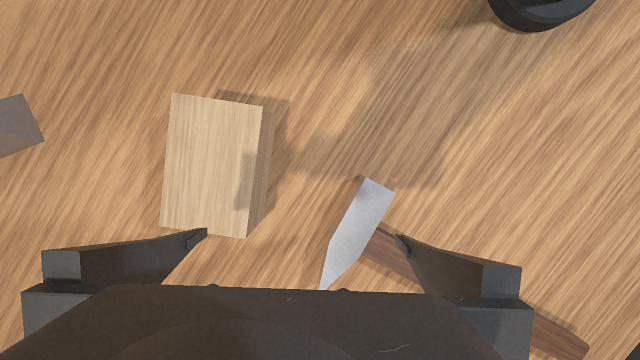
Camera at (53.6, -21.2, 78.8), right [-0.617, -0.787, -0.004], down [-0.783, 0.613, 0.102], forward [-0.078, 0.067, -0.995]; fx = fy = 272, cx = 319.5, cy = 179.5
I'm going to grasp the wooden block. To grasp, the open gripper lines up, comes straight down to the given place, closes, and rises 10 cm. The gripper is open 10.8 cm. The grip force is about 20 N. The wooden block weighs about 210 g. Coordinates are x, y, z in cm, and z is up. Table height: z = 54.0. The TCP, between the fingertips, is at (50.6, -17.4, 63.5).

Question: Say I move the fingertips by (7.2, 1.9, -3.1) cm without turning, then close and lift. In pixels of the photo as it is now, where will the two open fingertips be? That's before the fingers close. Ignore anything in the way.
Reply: (135, 153) and (295, 158)

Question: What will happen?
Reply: The fingers miss it, and close on air.
